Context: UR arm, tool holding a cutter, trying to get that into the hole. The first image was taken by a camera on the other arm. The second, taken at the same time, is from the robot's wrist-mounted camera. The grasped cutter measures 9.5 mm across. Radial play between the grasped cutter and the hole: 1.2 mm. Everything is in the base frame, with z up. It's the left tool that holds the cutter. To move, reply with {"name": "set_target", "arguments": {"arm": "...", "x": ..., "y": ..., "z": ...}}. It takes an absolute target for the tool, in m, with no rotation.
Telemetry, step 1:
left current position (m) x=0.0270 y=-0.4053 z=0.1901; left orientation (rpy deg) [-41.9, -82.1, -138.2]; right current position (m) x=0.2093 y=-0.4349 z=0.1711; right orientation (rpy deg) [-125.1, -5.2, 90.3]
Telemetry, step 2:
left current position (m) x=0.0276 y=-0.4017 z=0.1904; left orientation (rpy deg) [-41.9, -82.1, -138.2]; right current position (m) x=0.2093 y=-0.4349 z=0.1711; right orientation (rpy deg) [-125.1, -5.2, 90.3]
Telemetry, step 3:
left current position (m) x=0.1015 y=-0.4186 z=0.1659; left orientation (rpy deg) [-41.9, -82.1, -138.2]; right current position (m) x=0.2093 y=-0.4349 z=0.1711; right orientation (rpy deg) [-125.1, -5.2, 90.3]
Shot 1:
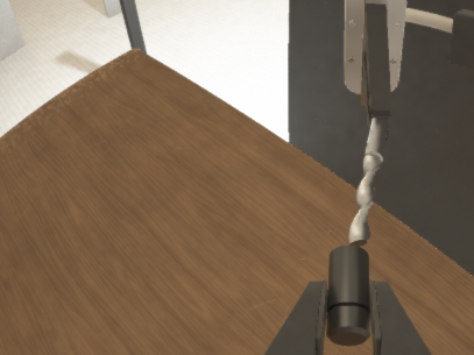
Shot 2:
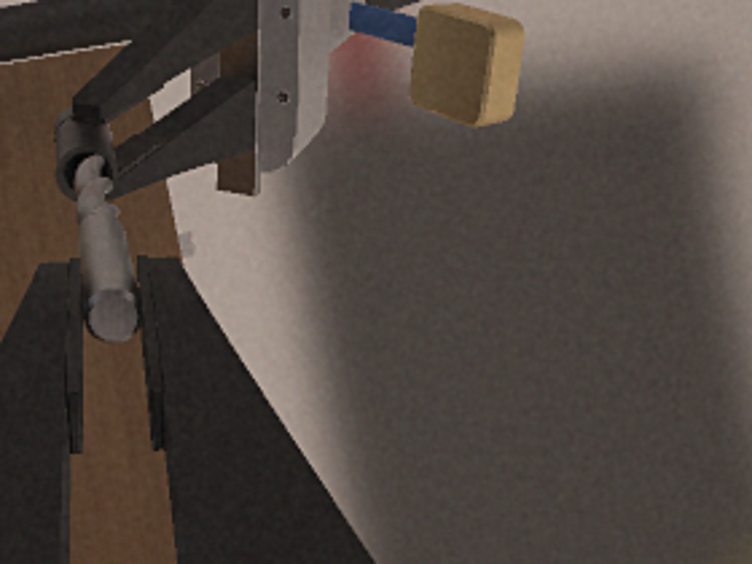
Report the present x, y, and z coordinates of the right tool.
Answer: x=0.2093 y=-0.4349 z=0.1711
